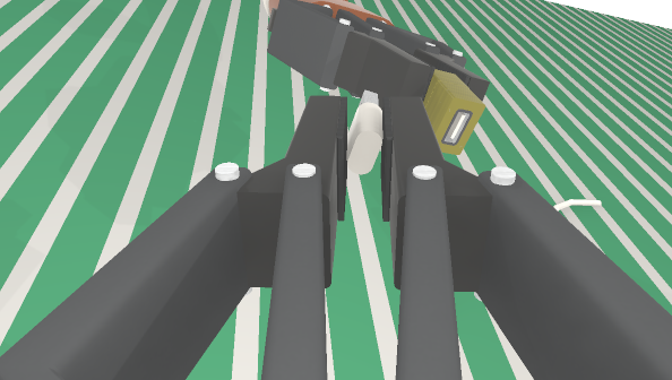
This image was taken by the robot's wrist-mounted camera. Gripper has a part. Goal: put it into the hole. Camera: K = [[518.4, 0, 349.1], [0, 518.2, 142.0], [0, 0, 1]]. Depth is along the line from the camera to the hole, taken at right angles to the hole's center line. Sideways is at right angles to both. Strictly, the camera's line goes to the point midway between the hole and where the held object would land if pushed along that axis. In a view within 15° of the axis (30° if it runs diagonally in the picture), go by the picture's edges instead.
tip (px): (365, 108)
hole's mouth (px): (456, 127)
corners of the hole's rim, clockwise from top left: (458, 111), (470, 113), (454, 143), (443, 141)
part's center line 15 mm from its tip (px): (364, 128)
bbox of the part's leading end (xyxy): [352, 89, 378, 126]
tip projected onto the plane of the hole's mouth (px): (364, 106)
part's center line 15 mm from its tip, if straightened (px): (379, 132)

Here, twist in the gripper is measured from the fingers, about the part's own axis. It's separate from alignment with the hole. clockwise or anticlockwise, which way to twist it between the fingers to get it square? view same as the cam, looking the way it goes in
anticlockwise

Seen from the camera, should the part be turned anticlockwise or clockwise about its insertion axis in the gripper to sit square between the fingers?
Anticlockwise

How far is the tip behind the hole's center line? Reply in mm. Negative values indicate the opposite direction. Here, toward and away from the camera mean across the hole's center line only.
-29.3

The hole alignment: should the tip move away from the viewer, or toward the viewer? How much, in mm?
29.3 mm away

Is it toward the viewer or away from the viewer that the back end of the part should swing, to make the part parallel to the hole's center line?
away

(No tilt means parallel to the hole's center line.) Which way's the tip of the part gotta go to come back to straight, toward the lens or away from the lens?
Toward

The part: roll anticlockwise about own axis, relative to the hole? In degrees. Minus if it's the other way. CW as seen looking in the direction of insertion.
+2

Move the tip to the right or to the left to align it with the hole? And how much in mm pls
21.0 mm right
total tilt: 18°
